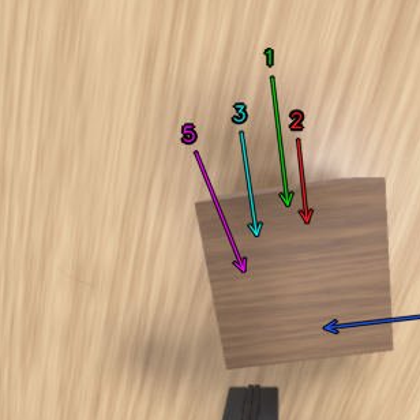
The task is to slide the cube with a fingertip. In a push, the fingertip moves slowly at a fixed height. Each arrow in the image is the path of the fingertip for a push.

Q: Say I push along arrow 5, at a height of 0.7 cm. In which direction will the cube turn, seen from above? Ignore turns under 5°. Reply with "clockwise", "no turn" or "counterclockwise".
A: counterclockwise
